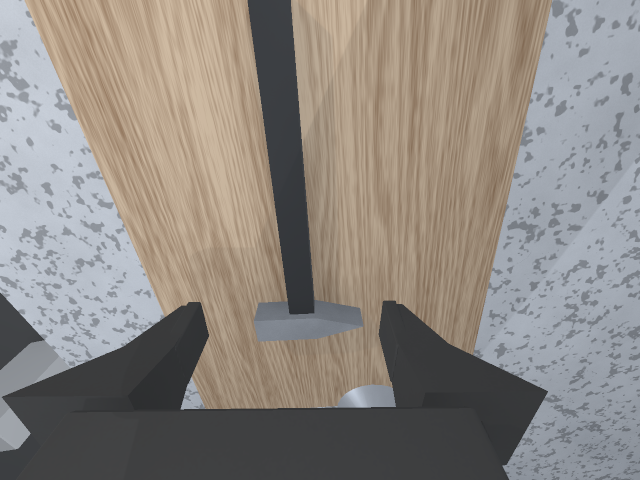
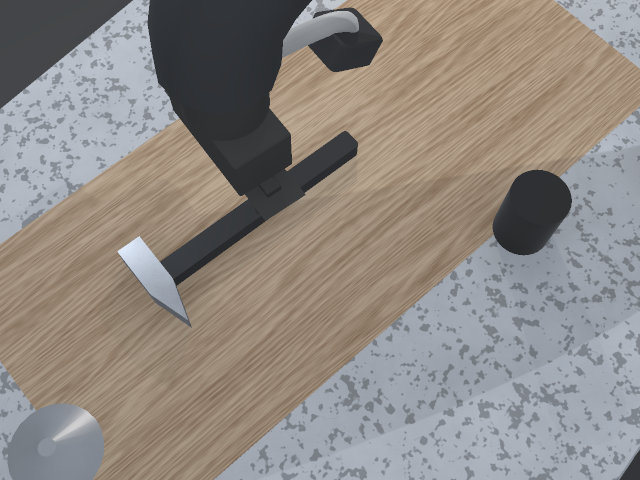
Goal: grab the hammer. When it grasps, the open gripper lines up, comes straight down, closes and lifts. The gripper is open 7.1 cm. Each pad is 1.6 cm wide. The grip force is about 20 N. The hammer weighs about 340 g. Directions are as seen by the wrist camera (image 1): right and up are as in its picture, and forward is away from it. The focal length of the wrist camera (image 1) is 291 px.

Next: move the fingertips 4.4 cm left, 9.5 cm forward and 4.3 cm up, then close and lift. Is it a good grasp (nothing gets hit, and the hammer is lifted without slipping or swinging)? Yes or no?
No
